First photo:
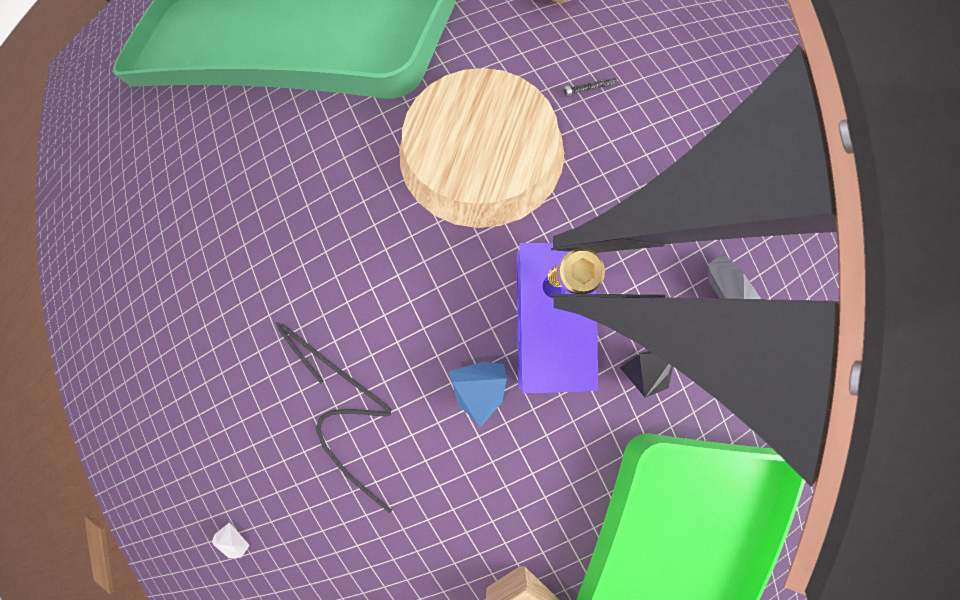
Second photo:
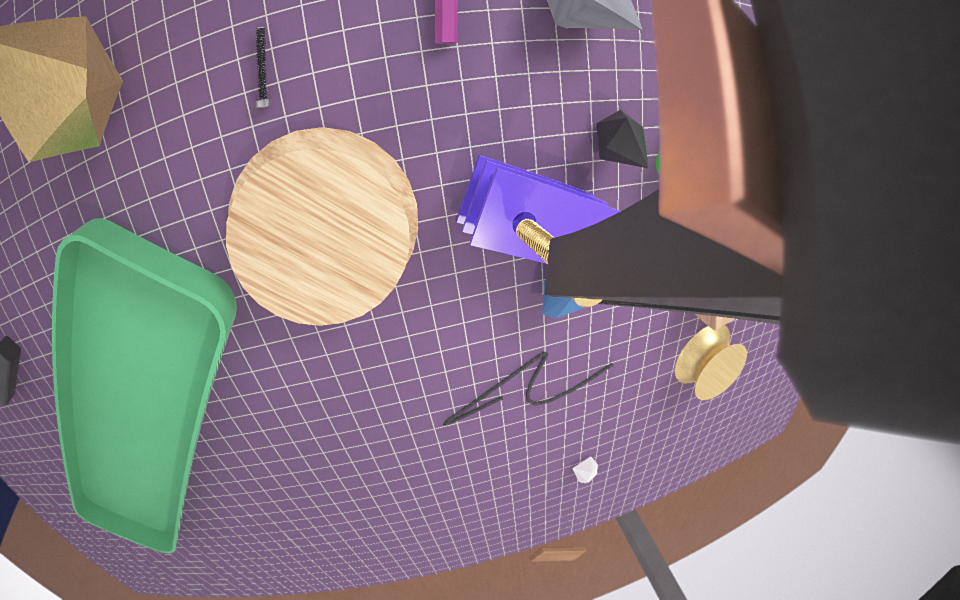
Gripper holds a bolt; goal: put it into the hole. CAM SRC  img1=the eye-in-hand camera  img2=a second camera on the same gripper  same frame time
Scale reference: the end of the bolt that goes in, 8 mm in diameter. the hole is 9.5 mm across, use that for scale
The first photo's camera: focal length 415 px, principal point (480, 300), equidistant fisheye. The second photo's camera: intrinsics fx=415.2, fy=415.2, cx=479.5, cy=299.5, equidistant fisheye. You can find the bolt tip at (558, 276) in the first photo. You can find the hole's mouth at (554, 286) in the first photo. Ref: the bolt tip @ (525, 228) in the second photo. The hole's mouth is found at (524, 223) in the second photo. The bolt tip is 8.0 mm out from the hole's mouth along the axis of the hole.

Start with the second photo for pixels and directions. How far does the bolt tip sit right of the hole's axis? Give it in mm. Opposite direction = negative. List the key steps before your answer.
Tip at (525, 228), hole at (524, 223)
Gap along the axis ≈ 8.0 mm
Pushed straight in, it lands at (518, 221)
Its miss has a component of 6.1 px left
Scale that way ≈ 2.55 px/mm
Offset = 6.1 / 2.55 = 2.4 mm
Answer: -2.4
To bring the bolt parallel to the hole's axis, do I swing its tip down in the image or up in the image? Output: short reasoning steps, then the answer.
Tip at (525, 228)
10 mm back along its center line: (538, 240)
If it were straight, that would be at (536, 239)
The difference has a component of 1.1 px down in the image
At about 2.79 px/mm, that's 1.1 / 2.79 = 0.4 mm
Its back end leans asin(0.4 / 10) = 2° that way, so its tip points up in the image
Answer: Down
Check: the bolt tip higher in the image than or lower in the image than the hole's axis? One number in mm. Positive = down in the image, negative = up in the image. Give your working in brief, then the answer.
Tip at (525, 228), hole at (524, 223)
Gap along the axis ≈ 8.0 mm
Pushed straight in, it lands at (518, 221)
Its miss has a component of 2.8 px up in the image
Scale that way ≈ 2.53 px/mm
Offset = 2.8 / 2.53 = 1.1 mm
Answer: -1.1
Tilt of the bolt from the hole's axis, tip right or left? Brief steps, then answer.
Tip at (525, 228)
10 mm back along its center line: (538, 240)
If it were straight, that would be at (536, 239)
The difference has a component of 3.0 px right
At about 2.81 px/mm, that's 3.0 / 2.81 = 1.1 mm
Its back end leans asin(1.1 / 10) = 6° that way, so its tip points left
Answer: Left
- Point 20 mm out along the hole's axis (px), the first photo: (563, 278)
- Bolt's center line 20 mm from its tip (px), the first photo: (567, 274)
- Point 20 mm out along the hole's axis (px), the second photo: (544, 244)
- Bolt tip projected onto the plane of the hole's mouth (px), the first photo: (554, 279)
